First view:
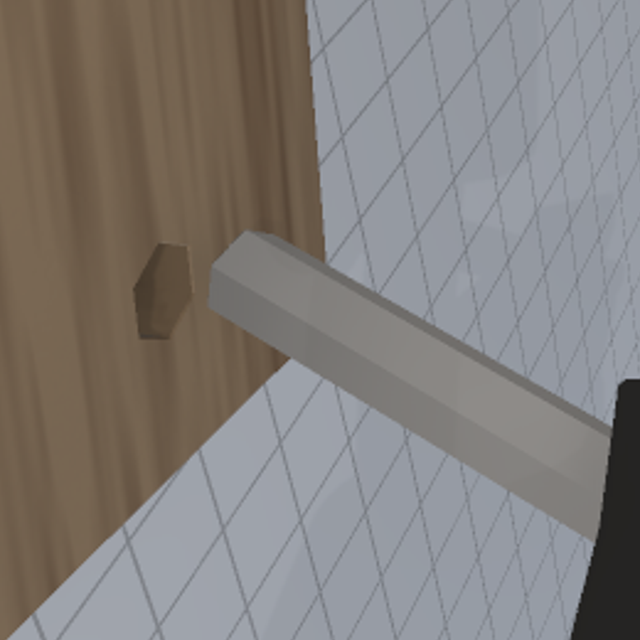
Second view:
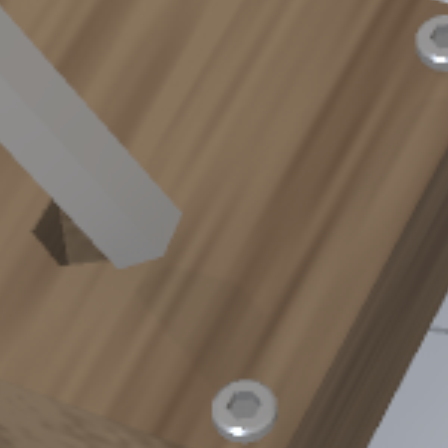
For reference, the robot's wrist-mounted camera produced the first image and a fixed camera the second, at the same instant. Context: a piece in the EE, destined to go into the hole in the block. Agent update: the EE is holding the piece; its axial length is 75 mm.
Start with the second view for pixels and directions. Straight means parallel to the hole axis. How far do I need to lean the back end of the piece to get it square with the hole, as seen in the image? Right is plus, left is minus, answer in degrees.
19°
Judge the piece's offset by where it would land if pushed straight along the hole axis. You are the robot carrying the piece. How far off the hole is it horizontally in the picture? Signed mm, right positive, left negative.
+5.5 mm
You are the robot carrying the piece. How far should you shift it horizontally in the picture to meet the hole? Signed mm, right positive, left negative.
-5.5 mm
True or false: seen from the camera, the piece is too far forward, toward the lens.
True
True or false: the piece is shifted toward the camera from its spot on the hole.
True
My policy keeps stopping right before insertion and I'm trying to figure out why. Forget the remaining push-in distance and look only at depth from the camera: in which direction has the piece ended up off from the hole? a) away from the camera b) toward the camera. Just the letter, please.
b
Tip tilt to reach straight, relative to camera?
2° toward the camera.
